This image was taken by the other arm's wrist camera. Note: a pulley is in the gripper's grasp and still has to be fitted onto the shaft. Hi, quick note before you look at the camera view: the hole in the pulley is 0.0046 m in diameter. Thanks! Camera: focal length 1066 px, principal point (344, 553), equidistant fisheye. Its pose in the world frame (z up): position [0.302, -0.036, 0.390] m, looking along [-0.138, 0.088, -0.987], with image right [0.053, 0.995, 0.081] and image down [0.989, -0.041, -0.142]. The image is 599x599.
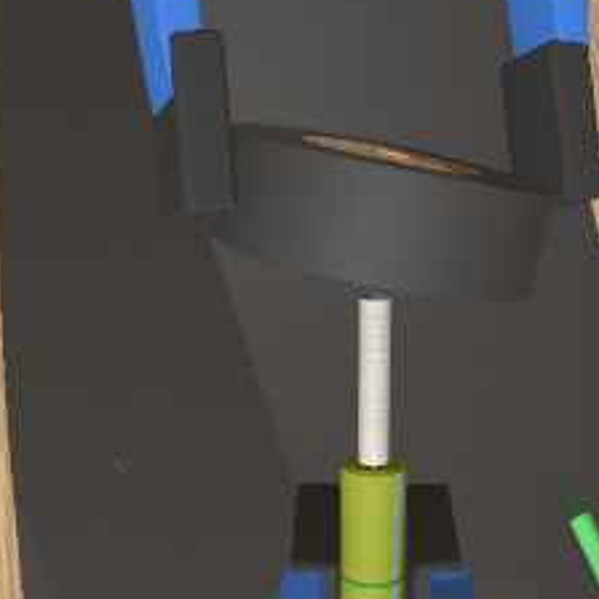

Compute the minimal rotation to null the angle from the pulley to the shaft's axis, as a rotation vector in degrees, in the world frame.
[6, -2, 9]
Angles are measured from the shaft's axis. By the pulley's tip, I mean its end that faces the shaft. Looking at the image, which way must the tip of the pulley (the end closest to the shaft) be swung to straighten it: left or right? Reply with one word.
right
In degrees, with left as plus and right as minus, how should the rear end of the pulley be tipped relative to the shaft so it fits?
+11°
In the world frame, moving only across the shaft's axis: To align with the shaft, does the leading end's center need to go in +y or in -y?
+y
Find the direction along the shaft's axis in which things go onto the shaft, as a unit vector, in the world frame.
[0.84, 0.00, -0.55]
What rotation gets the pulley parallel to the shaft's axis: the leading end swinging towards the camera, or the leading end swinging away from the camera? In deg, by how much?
0 degrees
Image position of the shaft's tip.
(375, 297)
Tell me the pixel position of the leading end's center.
(370, 259)
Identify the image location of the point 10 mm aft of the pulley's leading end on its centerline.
(386, 182)
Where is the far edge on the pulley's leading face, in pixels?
(370, 235)
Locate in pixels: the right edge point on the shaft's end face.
(391, 297)
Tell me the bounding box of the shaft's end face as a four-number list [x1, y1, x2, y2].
[359, 294, 391, 300]
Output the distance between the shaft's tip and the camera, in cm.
13.6 cm
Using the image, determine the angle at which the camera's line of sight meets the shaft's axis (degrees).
79 degrees
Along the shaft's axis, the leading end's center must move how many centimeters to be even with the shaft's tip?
0.5 cm
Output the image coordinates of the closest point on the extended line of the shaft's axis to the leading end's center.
(375, 258)
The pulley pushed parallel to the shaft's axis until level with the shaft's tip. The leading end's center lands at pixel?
(369, 299)
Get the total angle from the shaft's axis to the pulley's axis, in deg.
11 degrees
